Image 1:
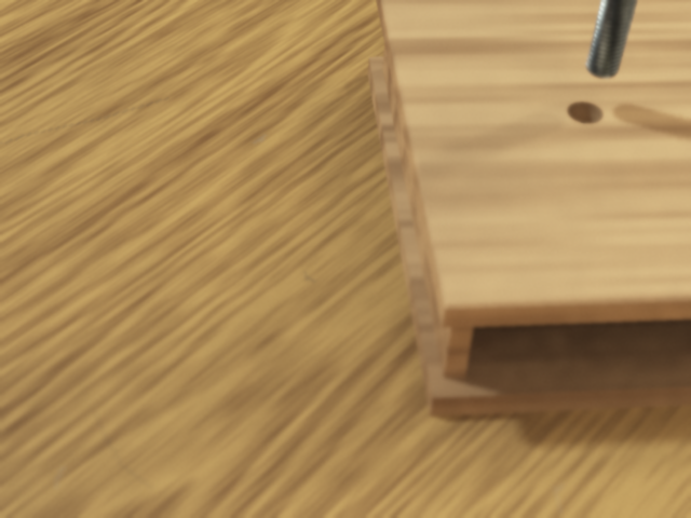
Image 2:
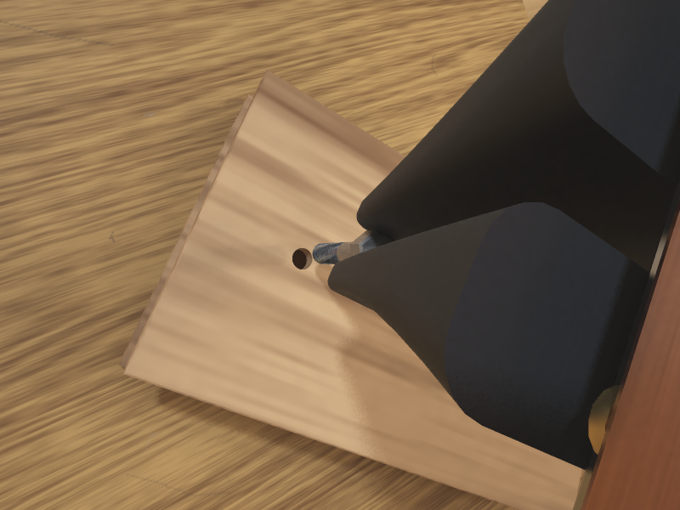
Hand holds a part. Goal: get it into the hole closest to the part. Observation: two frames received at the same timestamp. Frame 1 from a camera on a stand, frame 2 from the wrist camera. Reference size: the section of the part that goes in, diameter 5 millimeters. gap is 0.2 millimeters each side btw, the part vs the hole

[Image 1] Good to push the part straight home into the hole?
No. Tilt the part's rear end 5 degrees away from the camera, pivoting on its leading end. Shift the part 1.1 mm left and 2.1 mm towards the camera. Then slide it straight in.
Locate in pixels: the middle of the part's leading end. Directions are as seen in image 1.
[601, 68]
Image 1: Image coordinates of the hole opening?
[585, 112]
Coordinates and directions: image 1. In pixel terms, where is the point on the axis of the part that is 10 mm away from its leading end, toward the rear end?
[615, 14]
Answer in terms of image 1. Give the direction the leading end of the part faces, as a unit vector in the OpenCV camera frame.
[-0.06, 0.66, 0.75]
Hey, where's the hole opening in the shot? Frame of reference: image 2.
[302, 258]
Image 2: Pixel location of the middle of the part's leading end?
[321, 253]
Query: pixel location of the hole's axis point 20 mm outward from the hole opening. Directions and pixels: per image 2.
[337, 251]
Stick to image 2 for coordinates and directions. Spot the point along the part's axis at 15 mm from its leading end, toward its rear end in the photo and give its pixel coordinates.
[347, 253]
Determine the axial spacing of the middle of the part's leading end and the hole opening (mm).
6.8 mm
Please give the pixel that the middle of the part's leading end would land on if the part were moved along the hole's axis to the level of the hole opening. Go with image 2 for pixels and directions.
[310, 255]
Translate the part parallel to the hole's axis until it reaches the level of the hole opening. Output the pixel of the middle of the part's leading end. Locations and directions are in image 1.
[594, 105]
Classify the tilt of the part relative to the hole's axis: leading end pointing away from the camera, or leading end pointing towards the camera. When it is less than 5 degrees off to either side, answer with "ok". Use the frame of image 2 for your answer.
ok
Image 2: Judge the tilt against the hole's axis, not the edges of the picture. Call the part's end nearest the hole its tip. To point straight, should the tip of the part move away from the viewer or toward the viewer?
toward
